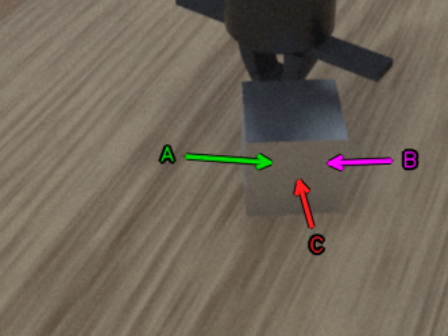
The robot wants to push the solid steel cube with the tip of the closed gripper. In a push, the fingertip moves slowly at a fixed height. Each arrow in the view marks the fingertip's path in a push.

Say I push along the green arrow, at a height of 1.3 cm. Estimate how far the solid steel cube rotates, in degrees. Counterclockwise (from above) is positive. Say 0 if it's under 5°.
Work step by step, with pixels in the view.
The push goes from (187, 156) to (269, 162).
In the view, it goes mostly right.
The center of mass is at (291, 146). Projected to the push's height, it's at (290, 164).
The push's line passes through the center of mass.
Pushing right, through the center of mass, slides it with almost no turn.
Answer: 0
